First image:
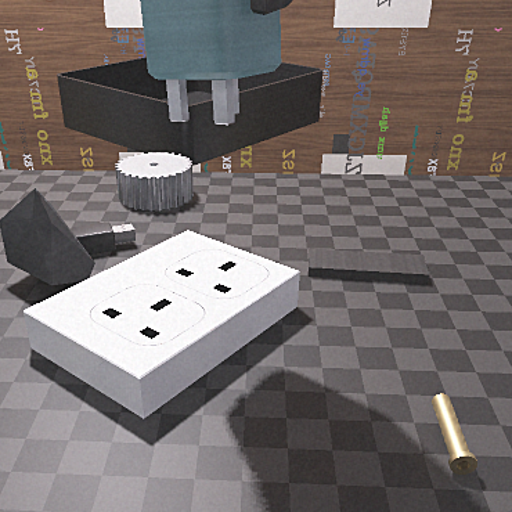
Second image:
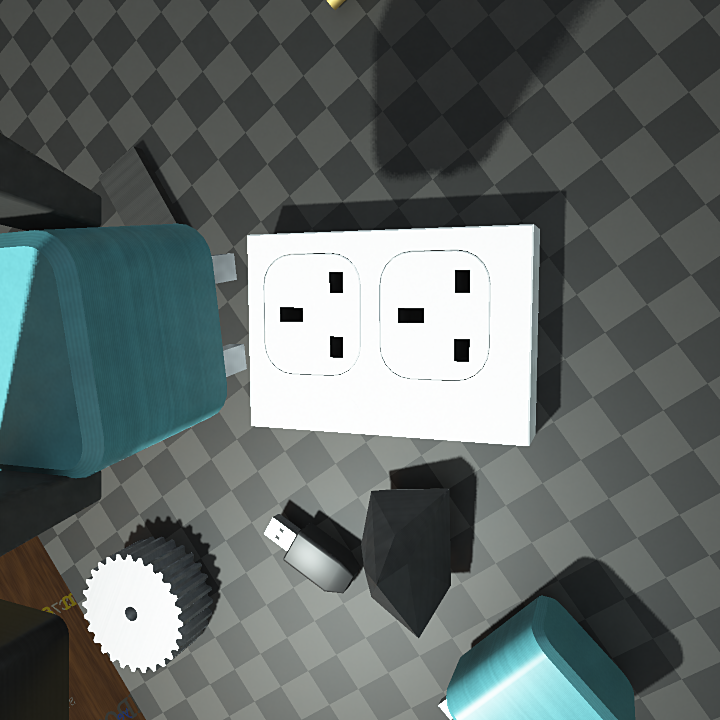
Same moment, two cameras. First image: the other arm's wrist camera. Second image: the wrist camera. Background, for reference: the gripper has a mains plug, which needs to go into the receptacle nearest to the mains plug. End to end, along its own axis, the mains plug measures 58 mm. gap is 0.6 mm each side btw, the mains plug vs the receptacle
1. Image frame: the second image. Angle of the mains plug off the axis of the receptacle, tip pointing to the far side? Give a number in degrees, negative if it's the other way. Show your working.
If it were straight, the mains plug would be seen about 33° from end-on
It's seen about 37° from end-on
Its tail end leans 37 - 33 = 4° to the far side, so its tip points to the near side
Final answer: -4

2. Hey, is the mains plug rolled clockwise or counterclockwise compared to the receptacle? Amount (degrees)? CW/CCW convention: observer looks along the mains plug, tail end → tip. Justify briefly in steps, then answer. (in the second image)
Across its tip, its midline runs from [195, 255] to [209, 367]
Matched to the receptacle, that would run from [197, 255] to [207, 367]
So it's rolled about 2° counterclockwise
Final answer: Counterclockwise, 2 degrees

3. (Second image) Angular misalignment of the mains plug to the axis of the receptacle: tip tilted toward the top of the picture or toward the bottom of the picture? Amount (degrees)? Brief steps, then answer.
Tip at [202, 312]
50 mm back along its center line: [40, 352]
If it were straight, that would be at [47, 320]
The difference has a component of 31.3 px toward the bottom of the picture
At about 5.47 px/mm, that's 31.3 / 5.47 = 5.7 mm
Its tail end leans asin(5.7 / 50) = 7° that way, so its tip points toward the top of the picture
Final answer: Up, 7 degrees
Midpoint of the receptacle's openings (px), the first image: [216, 272]
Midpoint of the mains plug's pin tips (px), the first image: [217, 118]
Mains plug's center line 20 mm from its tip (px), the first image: [213, 61]
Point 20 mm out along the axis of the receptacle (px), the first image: [216, 231]
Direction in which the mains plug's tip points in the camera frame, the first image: [0.07, 0.89, 0.45]
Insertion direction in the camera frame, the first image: [0.01, 0.84, 0.55]
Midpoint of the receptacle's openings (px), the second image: [311, 314]
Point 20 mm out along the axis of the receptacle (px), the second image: [284, 316]
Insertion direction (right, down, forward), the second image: [0.35, -0.09, 0.93]
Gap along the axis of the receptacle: 69.0 mm
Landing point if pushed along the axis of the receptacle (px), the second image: [315, 306]
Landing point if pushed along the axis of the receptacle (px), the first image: [219, 275]

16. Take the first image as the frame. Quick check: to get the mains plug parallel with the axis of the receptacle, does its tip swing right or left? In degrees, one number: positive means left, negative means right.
3
